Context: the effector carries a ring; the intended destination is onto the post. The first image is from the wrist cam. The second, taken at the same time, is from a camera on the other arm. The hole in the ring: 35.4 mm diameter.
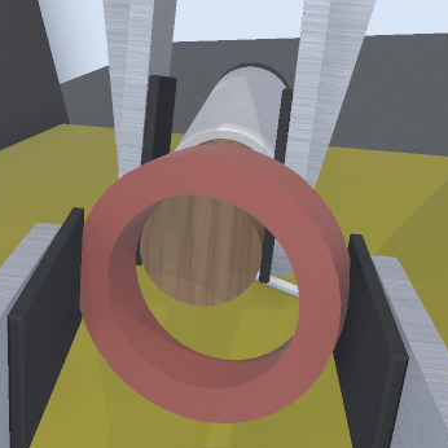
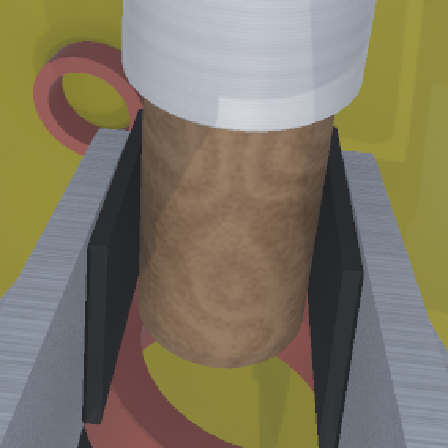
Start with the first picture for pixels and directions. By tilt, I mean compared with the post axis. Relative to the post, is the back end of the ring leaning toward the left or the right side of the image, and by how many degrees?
Toward the left side, 13 degrees
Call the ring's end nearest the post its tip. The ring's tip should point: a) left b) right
a
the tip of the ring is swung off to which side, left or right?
right
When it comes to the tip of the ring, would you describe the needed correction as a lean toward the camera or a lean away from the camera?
Toward
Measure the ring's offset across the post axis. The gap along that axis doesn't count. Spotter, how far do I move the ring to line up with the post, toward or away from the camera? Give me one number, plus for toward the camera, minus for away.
-1.9 mm
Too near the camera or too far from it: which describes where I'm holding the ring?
Too near the camera.
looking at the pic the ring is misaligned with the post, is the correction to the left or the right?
to the left
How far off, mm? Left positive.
-5.2 mm
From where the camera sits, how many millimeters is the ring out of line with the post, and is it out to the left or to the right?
5.2 mm, to the right
